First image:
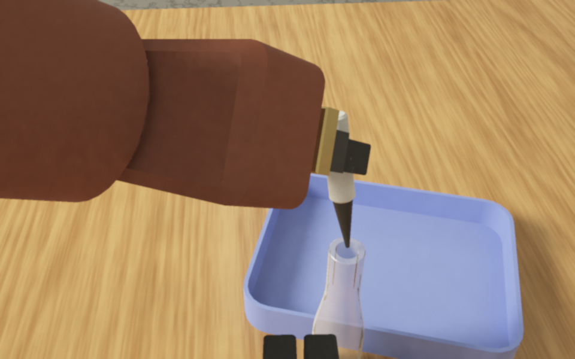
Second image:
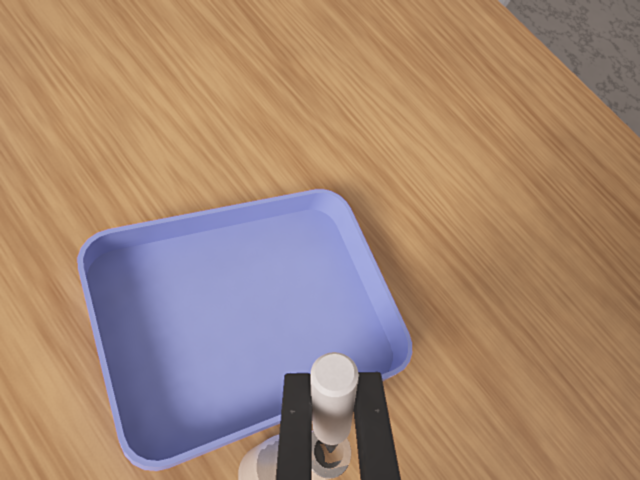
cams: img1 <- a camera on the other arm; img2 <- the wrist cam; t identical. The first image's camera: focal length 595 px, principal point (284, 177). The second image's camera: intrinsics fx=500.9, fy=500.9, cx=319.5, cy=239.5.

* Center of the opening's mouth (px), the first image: (347, 249)
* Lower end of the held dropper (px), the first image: (347, 246)
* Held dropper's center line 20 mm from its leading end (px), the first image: (343, 206)
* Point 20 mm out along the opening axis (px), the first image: (350, 218)
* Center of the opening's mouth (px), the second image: (328, 451)
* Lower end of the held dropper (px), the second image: (330, 450)
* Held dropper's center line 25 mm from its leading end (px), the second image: (331, 424)
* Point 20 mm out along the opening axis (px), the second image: (349, 444)
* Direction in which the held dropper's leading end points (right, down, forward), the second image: [0.00, 0.62, 0.78]
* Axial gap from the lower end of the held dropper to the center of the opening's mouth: 1.8 mm
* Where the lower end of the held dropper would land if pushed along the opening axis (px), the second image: (328, 450)
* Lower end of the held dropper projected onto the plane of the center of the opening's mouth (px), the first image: (347, 249)
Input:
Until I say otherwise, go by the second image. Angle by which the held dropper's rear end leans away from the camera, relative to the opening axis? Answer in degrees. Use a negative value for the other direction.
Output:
-13
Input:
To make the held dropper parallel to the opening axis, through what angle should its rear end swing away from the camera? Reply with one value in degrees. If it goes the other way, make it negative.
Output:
13
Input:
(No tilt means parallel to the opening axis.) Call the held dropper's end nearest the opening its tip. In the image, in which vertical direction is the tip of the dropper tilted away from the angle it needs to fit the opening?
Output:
Down
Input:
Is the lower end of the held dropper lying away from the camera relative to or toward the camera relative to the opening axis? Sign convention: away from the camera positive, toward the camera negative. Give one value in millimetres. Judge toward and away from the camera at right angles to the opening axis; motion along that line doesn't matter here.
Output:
0.1
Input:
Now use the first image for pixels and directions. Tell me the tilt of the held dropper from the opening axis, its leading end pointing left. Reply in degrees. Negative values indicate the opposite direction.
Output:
-11
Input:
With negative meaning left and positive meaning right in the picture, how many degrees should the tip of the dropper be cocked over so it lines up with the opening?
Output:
-11°
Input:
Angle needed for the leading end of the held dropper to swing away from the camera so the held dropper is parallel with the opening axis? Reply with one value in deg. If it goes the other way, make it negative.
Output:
17
